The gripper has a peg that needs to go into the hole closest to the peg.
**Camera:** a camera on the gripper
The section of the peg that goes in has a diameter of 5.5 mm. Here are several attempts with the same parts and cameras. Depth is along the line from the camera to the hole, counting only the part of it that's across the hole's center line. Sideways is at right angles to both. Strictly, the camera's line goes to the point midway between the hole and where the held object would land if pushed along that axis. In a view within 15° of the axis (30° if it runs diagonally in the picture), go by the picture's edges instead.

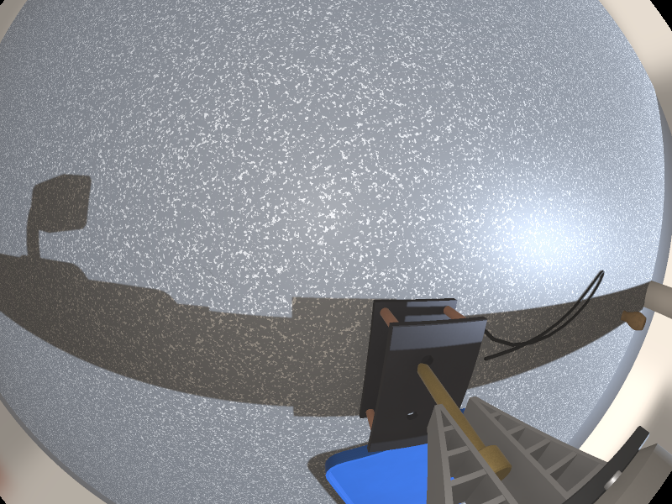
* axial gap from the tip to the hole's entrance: 0.2 mm

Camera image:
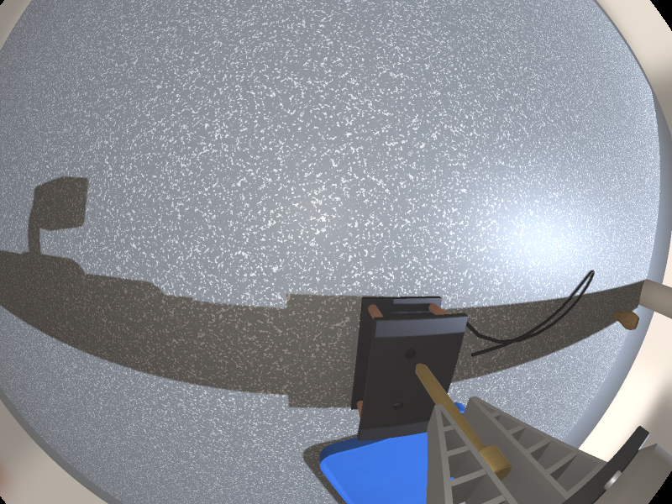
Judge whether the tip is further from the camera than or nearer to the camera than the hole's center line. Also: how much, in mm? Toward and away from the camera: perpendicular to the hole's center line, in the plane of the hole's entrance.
0.0 mm
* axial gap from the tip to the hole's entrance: 10.7 mm

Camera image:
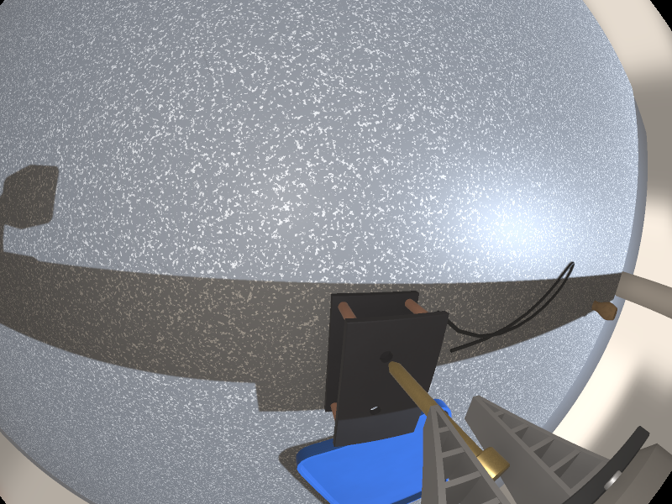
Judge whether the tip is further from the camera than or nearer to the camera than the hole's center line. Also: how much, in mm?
0.1 mm further
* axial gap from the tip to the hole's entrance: 5.2 mm

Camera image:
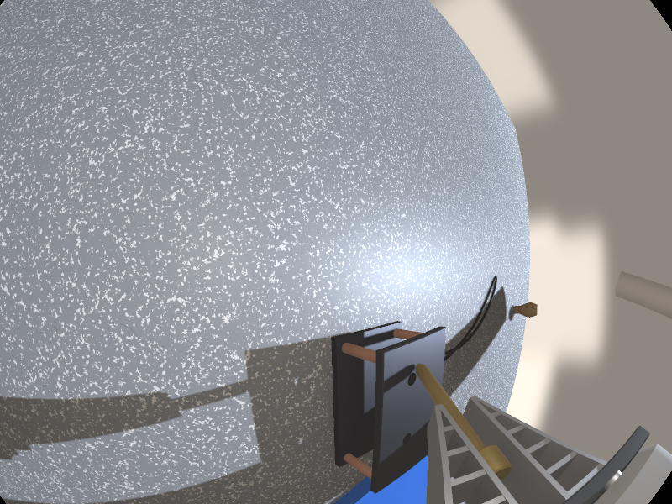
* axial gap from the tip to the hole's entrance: 1.1 mm

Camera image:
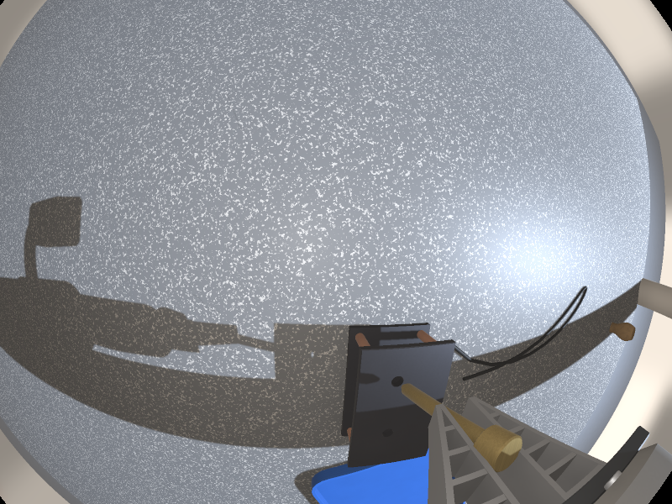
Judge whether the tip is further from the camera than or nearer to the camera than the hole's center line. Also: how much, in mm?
1.7 mm nearer
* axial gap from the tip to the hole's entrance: 8.1 mm

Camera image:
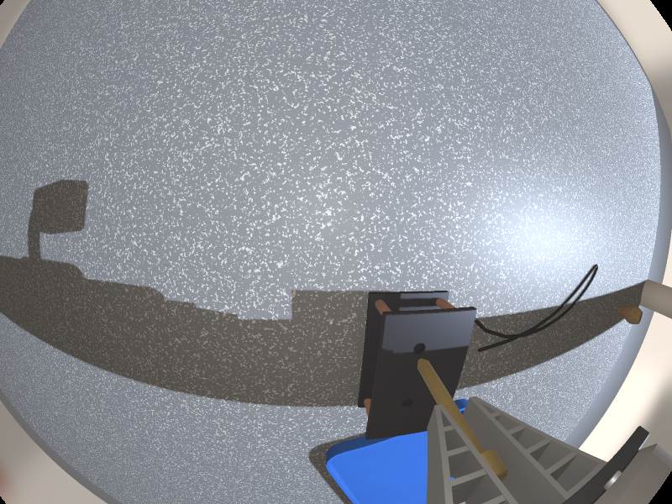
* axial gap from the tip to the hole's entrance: 8.7 mm

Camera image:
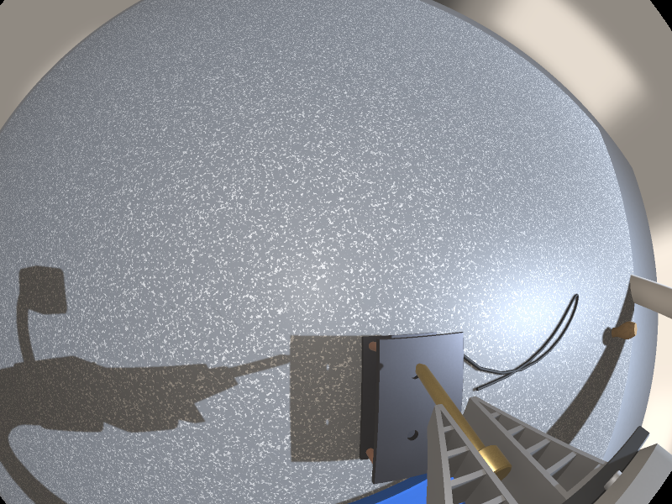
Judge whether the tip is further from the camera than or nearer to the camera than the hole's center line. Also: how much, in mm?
5.7 mm nearer
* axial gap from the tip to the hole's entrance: 10.9 mm

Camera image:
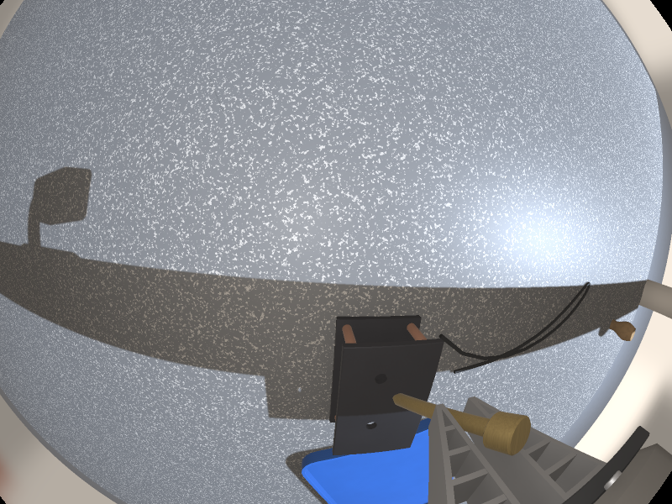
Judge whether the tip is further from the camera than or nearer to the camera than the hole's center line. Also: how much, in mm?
3.8 mm further
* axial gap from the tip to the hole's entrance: 11.4 mm
